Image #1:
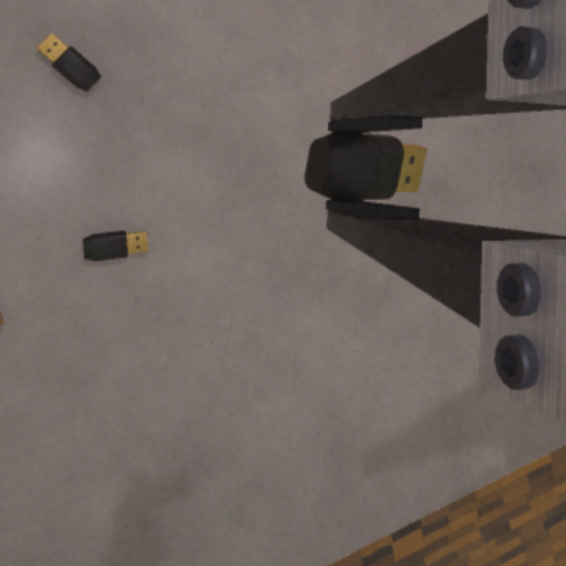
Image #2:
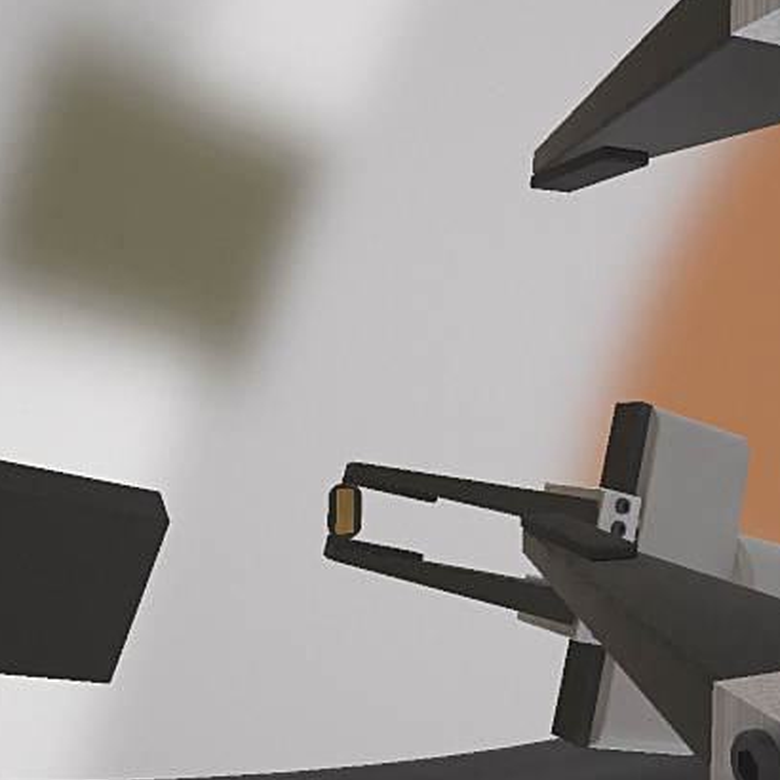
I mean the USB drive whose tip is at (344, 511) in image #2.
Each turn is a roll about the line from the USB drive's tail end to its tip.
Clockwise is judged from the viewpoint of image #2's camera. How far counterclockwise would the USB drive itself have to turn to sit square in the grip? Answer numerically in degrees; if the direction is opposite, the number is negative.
-14
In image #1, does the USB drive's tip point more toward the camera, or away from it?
Away
